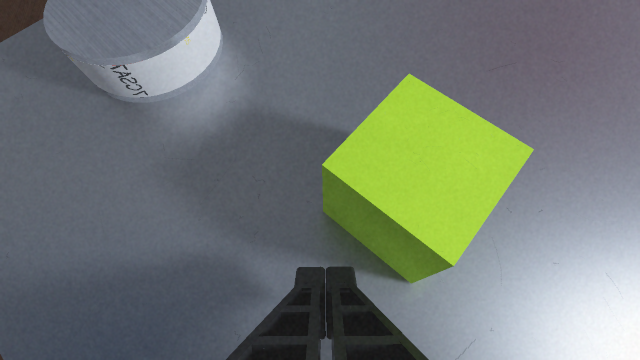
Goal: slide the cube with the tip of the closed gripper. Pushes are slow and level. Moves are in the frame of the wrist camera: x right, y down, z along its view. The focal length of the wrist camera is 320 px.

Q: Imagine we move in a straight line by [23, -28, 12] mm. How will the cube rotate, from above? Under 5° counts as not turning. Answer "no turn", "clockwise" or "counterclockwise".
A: no turn

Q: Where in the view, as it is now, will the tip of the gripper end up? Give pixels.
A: [382, 211]
